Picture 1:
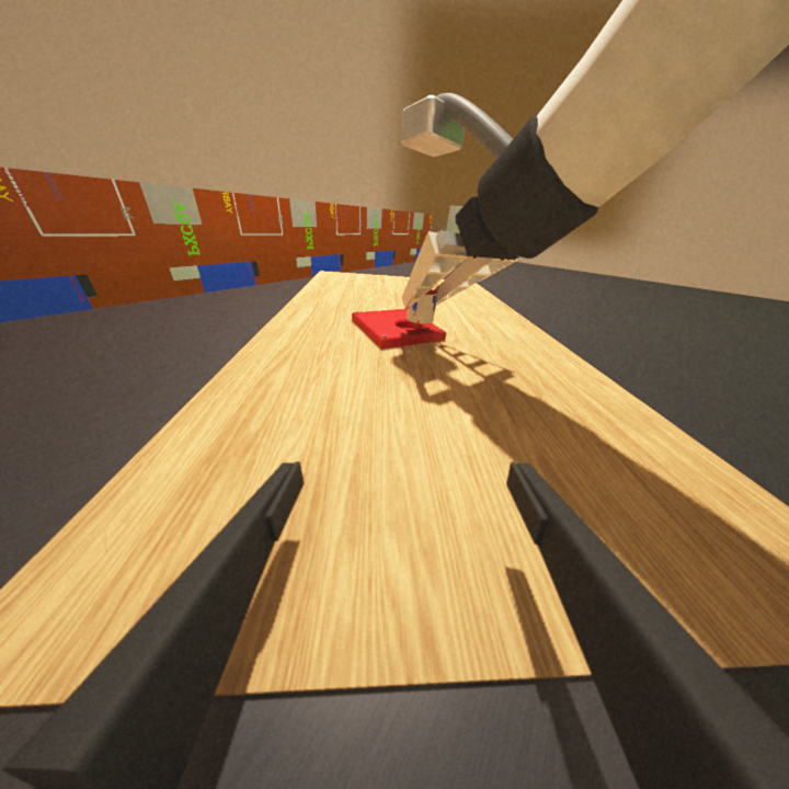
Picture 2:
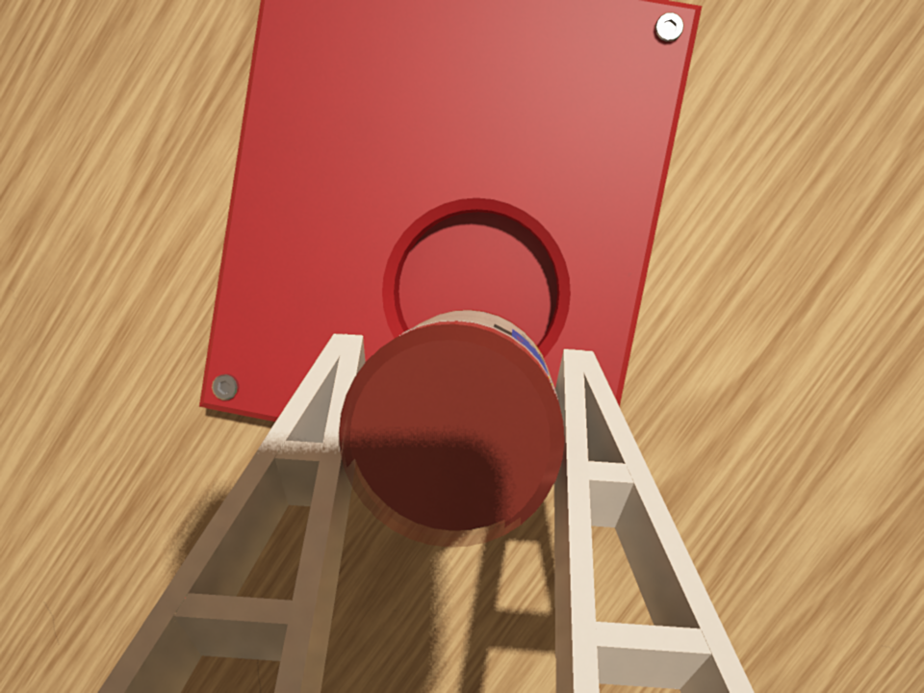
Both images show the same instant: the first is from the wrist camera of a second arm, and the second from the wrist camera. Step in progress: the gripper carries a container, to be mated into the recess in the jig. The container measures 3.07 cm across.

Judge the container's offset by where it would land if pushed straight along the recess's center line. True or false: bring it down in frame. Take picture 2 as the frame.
False
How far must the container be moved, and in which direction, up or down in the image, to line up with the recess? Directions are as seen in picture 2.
18.1 mm up
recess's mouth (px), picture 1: (409, 324)
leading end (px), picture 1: (419, 324)
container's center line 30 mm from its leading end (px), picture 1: (422, 297)
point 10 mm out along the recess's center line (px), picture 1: (410, 316)
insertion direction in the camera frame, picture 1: [-0.07, 0.83, 0.55]
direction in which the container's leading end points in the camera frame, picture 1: [-0.07, 0.83, 0.55]
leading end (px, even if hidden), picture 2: (468, 389)
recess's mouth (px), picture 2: (475, 293)
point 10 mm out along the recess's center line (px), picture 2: (473, 294)
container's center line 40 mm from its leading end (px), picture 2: (452, 431)
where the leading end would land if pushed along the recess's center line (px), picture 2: (470, 386)
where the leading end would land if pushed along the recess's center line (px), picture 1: (418, 329)
